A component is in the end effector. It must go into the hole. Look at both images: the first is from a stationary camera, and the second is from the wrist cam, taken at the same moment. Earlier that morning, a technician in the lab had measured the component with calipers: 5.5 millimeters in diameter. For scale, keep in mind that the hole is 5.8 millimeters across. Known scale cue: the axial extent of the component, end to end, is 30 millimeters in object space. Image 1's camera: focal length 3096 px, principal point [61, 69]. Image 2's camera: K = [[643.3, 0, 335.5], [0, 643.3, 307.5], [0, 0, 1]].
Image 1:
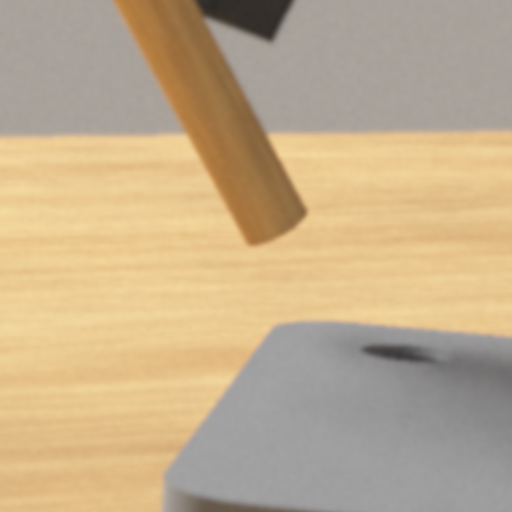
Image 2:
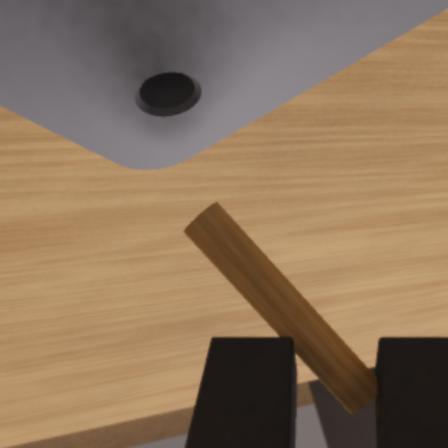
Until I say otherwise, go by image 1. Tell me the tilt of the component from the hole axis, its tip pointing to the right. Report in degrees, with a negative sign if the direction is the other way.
30

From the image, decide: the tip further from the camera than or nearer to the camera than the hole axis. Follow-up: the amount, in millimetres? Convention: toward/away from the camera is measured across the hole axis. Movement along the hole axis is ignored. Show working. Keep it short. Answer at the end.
Image 1: tip at [276, 226], hole at [407, 353]
Image 2: tip at [200, 217], hole at [168, 95]
Let g be the gap along the axis, d the offset away from image 1's camera, and s the offset to the right in image 1
s ≈ -10.6 mm
In image 1 it looks 9.0 mm out along the axis: 0.98 g + 0.17 d = 9.0
In image 2 it looks -0.1 mm across the axis (right is positive): -0.82 d - 0.57 s = -0.1
Solving: g = 7.9 mm, d = 7.5 mm
=> 7.5 mm further

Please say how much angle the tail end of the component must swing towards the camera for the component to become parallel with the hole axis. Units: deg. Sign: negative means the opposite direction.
-14

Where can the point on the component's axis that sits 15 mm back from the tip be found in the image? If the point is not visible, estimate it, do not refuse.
[187, 63]

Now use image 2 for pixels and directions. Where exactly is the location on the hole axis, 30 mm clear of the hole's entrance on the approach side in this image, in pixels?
[240, 363]

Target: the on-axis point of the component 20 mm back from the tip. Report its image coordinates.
[312, 339]

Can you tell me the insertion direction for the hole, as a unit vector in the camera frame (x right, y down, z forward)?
[-0.29, -0.91, 0.29]

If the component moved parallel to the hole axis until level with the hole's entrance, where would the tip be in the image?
[185, 162]

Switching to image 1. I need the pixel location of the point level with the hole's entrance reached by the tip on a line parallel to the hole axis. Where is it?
[269, 325]
